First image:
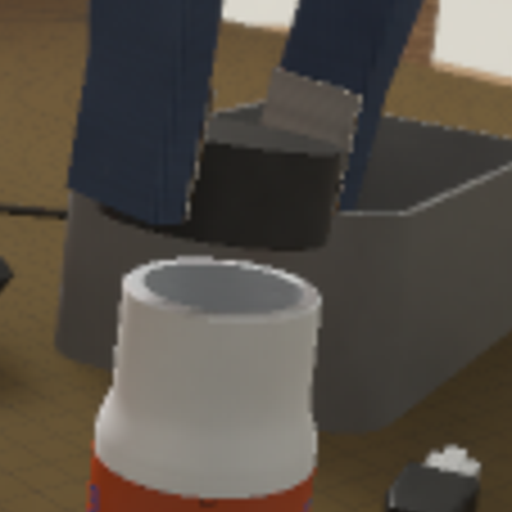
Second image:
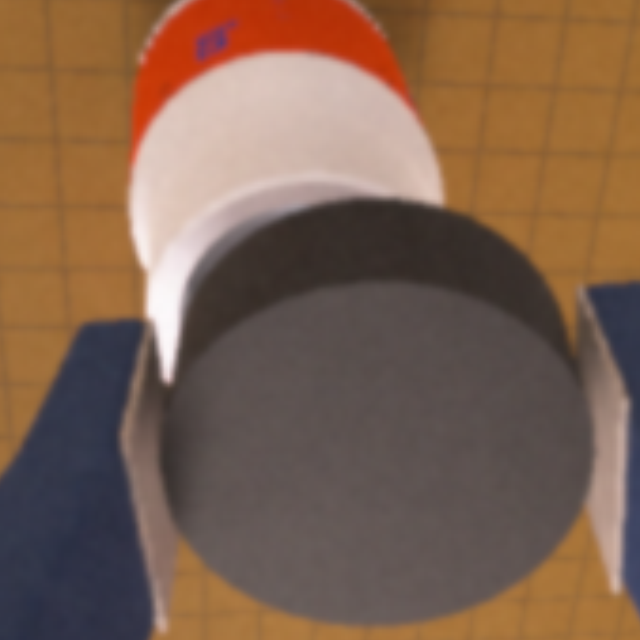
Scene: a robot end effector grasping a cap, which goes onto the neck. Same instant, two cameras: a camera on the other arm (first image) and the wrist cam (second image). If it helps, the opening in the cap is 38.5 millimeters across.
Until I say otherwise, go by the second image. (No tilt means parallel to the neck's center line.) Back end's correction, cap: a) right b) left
a

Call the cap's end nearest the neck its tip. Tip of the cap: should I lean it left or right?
Left.

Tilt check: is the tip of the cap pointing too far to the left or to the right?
right

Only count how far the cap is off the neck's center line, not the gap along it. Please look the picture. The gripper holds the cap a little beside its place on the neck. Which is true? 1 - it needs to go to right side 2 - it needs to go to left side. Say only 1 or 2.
2

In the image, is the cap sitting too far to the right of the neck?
Yes

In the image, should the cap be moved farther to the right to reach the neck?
No
